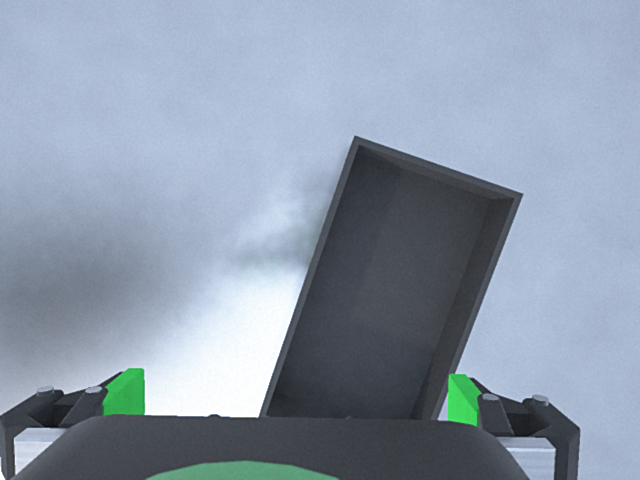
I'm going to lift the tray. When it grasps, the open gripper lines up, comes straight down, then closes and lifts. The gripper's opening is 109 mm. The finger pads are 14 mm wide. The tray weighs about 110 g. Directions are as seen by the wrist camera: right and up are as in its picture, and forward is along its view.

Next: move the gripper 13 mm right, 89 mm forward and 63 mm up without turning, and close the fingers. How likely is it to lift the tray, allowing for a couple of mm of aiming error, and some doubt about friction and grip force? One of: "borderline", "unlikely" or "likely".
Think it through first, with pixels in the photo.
Open fingertips: [232, 225] and [424, 228]
Their height above the table: 40 mm
Way in: clear.
Between the pads: nothing. They close 3 mm short of it.
Answer: unlikely
